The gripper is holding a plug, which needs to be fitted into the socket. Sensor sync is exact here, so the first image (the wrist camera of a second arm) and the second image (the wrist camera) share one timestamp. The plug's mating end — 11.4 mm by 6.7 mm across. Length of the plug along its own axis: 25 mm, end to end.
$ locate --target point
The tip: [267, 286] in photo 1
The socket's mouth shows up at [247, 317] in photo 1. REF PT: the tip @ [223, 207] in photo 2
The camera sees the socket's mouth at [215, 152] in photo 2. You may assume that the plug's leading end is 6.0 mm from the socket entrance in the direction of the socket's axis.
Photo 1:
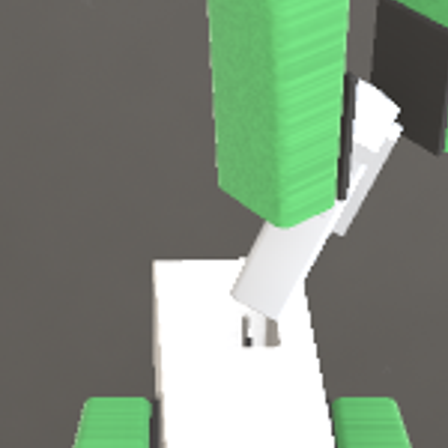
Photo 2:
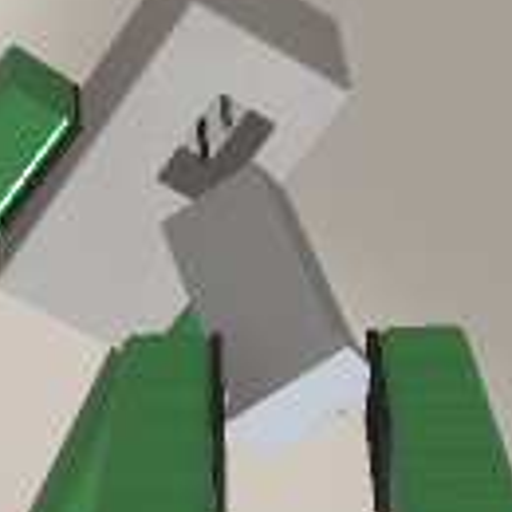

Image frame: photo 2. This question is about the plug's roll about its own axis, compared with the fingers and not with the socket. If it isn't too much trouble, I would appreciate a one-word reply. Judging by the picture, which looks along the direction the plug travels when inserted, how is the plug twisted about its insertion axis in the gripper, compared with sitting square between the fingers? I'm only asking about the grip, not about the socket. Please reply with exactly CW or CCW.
CCW
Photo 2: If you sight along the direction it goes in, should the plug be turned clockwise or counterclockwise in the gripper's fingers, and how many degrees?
Clockwise, 29.8 degrees
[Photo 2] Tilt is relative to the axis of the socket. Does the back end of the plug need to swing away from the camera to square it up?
No
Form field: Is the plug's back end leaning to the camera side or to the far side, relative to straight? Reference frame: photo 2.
The back end leans 15.4° to the far side.
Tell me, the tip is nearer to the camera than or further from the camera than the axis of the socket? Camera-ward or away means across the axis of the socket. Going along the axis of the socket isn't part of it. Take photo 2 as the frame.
further
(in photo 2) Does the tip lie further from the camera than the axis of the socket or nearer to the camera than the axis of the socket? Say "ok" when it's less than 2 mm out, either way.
further
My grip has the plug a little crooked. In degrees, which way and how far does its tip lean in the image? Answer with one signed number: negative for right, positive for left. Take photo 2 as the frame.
14.1°
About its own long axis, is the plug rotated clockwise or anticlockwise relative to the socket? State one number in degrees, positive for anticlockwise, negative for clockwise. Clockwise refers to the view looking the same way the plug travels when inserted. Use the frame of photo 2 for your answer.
-23.0
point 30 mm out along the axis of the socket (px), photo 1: [255, 93]
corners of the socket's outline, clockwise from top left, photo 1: [215, 290], [271, 288], [281, 347], [222, 349]
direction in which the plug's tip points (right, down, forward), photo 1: [-0.36, 0.70, 0.61]
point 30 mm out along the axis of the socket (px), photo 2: [227, 323]
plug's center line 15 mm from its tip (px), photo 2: [270, 319]
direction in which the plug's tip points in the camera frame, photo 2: [-0.29, -0.72, 0.63]
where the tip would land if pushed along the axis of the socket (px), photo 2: [221, 176]
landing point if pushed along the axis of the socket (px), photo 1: [265, 327]
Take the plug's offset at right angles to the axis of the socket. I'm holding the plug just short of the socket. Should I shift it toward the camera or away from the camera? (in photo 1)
I should shift it away from the camera.
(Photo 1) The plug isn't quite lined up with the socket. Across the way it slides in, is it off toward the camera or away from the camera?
toward
